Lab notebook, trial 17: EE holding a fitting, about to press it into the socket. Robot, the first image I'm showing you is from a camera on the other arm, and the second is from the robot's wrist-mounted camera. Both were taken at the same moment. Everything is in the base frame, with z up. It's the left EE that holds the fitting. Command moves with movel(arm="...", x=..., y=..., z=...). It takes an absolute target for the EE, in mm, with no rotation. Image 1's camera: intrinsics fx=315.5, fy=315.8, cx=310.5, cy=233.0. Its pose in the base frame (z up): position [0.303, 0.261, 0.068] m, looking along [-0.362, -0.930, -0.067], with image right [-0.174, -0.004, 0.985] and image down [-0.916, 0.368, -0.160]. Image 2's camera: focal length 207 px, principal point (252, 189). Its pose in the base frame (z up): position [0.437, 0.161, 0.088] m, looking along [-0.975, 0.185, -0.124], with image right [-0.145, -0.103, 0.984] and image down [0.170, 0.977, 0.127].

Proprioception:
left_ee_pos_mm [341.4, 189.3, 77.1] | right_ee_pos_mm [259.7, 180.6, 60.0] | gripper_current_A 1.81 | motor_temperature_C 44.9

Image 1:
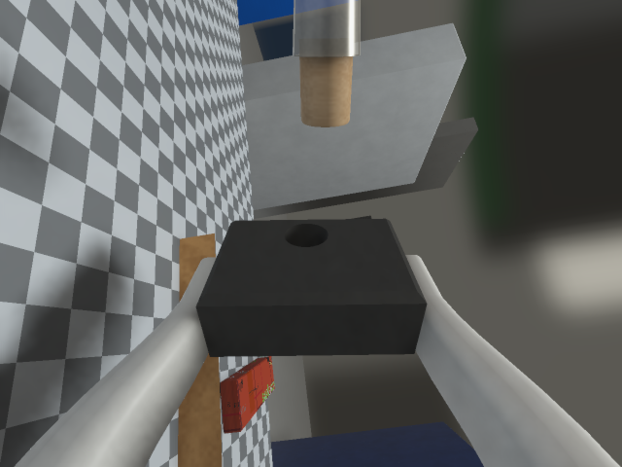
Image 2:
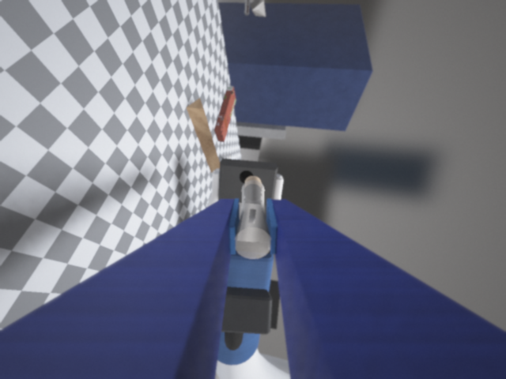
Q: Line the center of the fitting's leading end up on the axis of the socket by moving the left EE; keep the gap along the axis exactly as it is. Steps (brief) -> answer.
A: Now at [341.4, 189.3, 77.1]
Move by [0.0, 4.8, -4.9]
x: 341.4 + 0.0 = 341.4
y: 189.3 + 4.8 = 194.1
z: 77.1 - 4.9 = 72.2
Answer: movel(arm="left", x=341.4, y=194.1, z=72.2)
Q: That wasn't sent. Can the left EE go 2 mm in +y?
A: movel(arm="left", x=341.4, y=191.3, z=77.1)
